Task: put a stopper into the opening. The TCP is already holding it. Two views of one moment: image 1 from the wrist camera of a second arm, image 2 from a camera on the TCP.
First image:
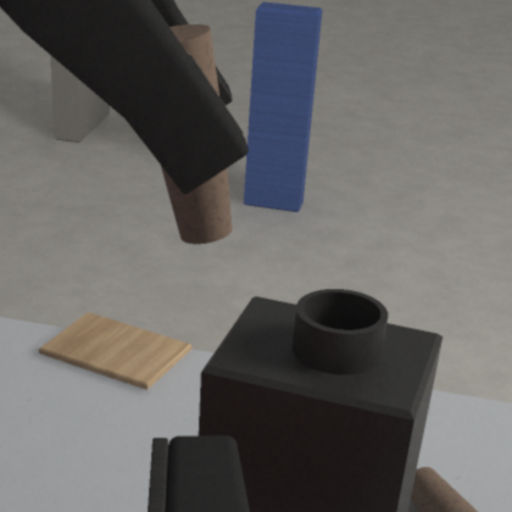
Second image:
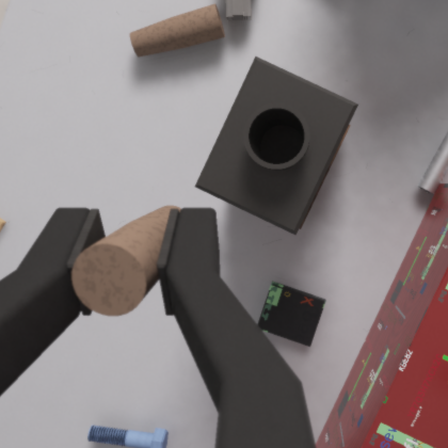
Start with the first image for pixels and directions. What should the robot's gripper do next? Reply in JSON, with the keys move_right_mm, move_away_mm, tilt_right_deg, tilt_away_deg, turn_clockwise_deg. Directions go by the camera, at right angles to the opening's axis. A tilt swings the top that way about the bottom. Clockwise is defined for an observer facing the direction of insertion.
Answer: {"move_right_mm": 30.6, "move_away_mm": -24.4, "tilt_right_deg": 12, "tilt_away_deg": -2, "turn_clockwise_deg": 0}
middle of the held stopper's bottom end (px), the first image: (206, 233)
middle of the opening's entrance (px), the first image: (342, 310)
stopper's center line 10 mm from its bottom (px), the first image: (198, 191)
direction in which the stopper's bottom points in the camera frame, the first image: [0.16, 0.83, 0.53]
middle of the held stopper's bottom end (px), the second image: (171, 225)
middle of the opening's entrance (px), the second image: (276, 136)
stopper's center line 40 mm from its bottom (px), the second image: (115, 275)
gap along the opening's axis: 3.6 mm
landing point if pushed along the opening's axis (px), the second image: (174, 224)
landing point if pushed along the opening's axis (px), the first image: (205, 247)
